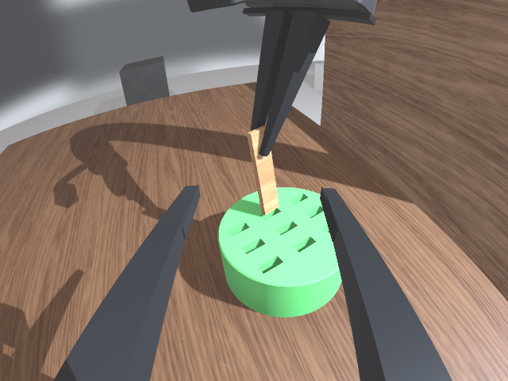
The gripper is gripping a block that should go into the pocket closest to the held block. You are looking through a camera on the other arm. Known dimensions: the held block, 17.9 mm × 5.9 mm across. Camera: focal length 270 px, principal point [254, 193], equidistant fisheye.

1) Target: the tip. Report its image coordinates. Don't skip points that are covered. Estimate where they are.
[270, 210]

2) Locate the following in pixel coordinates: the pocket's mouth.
[270, 213]

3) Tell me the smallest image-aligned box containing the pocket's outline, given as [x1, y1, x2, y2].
[259, 207, 281, 220]

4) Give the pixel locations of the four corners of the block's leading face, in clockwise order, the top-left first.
[262, 213], [275, 205], [278, 207], [265, 215]

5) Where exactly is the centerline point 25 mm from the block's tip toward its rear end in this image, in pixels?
[267, 189]

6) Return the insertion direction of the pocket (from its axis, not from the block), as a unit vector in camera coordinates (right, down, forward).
[0.04, 0.79, 0.61]

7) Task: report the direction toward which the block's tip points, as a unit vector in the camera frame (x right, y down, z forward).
[0.16, 0.81, 0.57]

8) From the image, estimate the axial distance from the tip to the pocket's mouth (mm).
3.2

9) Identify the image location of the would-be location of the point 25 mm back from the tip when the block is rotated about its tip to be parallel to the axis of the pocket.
[270, 190]

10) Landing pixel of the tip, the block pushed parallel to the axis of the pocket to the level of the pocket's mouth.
[270, 212]

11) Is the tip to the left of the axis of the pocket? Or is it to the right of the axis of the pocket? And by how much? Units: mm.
0.0 mm

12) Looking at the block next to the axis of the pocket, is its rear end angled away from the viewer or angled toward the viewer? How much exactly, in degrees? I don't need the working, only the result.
2° away

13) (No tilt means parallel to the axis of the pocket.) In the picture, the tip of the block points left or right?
right

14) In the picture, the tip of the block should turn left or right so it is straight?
left
